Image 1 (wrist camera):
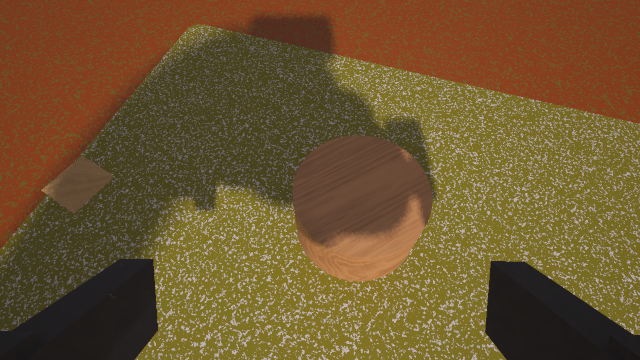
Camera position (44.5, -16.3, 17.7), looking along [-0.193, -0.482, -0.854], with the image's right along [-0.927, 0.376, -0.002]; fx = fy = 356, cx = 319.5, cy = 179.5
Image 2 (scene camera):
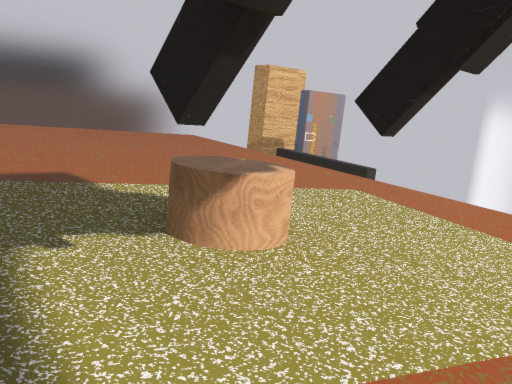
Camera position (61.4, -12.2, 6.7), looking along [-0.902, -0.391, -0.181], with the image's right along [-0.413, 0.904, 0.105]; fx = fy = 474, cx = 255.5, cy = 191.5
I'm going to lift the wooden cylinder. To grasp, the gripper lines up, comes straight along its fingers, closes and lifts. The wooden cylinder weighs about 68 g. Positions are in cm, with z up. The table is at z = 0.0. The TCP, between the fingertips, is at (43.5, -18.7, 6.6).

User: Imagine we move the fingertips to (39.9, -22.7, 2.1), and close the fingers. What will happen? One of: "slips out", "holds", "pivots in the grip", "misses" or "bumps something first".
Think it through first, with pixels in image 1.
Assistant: Open fingertips: (253, 210) and (461, 211)
Their height above the table: 2.1 cm
Way in: clear.
The fingers overlap it by 2.8 cm from their tips.
Width at the pads: 6.3 cm
Once gripped, the pads press on it head-on.
Weight: about 68 g
Center of mass: (358, 207)
The pads can hold that.
Answer: holds
